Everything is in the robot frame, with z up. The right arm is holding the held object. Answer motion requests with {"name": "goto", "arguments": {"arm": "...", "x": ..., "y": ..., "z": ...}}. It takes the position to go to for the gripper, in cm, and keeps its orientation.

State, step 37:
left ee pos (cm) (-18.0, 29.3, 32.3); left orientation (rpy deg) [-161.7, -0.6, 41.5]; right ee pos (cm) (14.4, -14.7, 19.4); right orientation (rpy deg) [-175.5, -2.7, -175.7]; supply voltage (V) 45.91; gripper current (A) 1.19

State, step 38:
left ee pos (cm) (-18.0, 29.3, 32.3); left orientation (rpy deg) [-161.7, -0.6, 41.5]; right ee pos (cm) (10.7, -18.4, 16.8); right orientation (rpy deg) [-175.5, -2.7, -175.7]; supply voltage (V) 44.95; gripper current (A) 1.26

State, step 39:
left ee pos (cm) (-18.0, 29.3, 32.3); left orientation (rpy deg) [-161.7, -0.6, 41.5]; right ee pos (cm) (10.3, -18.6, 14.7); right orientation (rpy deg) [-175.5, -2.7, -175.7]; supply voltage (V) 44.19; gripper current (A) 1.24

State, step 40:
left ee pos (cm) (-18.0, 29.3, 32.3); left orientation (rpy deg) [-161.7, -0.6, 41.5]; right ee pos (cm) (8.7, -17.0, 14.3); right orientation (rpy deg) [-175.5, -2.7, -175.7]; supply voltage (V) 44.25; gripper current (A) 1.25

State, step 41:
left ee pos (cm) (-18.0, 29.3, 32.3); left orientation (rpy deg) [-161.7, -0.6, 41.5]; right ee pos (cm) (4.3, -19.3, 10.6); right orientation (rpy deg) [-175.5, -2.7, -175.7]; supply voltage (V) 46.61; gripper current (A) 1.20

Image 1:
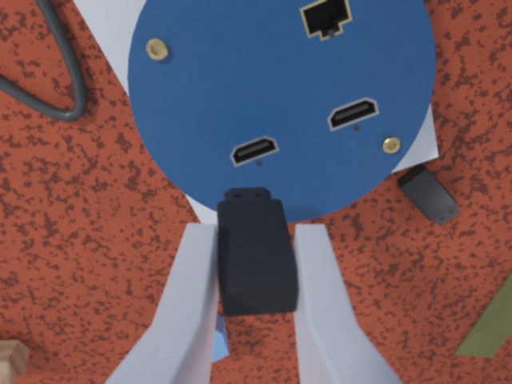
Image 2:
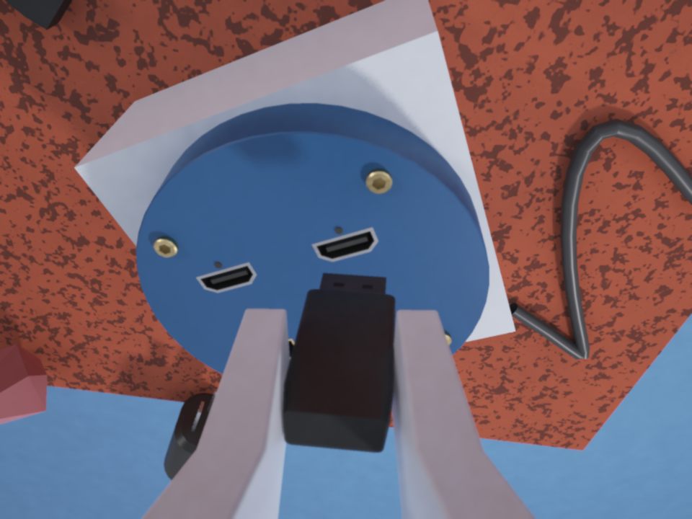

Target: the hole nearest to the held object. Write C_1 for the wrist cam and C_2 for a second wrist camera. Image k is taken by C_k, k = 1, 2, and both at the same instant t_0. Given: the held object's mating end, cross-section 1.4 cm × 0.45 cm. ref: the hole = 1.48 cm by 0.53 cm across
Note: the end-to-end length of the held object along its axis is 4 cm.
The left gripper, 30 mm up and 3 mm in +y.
{"name": "goto", "arguments": {"arm": "left", "x": -18.0, "y": 29.6, "z": 35.3}}
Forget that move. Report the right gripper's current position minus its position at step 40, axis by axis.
(-4.4, -2.3, -3.7)
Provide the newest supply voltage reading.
46.61 V
